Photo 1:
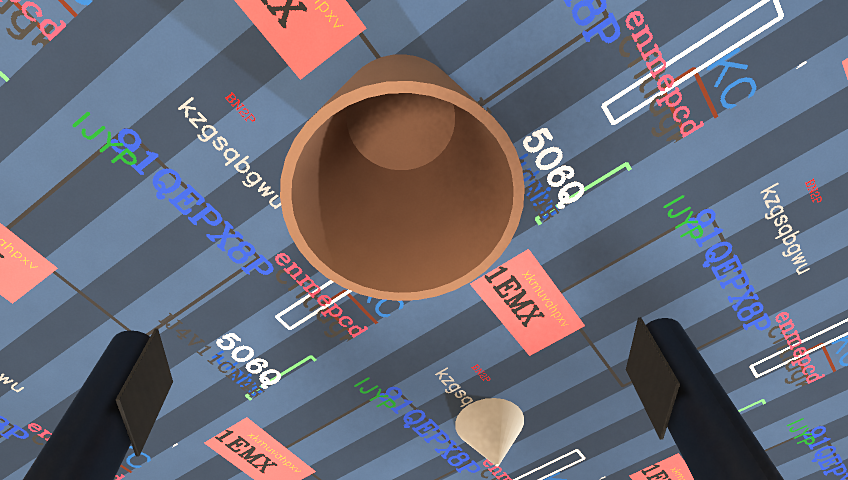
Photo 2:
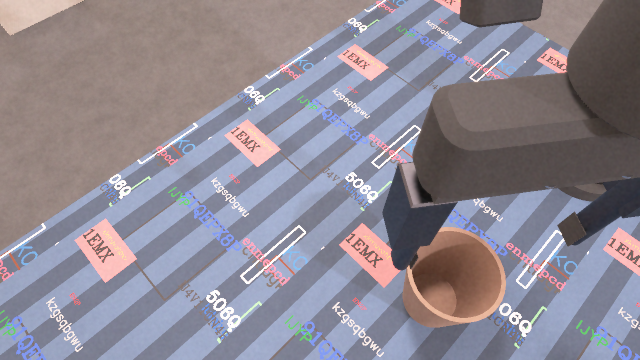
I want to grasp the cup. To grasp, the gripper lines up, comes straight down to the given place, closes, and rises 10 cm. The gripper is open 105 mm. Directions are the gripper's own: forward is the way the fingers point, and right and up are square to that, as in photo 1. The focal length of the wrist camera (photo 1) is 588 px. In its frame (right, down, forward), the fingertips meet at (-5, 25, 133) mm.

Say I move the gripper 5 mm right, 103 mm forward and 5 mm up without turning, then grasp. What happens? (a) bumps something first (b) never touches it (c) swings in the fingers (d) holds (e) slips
d
